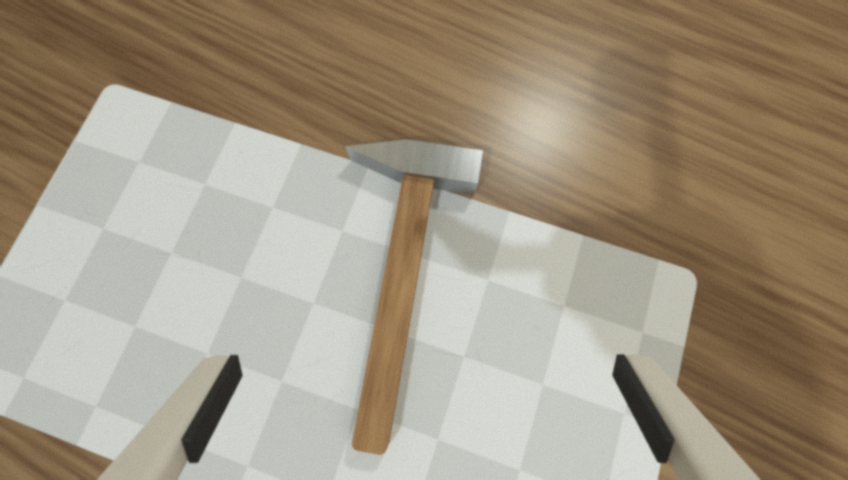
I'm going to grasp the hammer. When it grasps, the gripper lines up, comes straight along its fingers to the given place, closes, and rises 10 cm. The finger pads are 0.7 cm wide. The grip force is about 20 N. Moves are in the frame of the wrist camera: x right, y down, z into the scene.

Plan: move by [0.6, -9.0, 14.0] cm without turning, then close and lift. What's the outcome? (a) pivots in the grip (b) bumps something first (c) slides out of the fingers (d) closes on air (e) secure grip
d

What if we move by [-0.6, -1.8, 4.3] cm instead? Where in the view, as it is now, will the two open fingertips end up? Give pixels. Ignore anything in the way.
[273, 281] and [545, 280]

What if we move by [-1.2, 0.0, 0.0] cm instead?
[195, 364] and [566, 363]

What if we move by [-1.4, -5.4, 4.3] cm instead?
[251, 179] and [524, 178]

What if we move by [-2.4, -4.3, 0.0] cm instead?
[148, 198] and [519, 197]
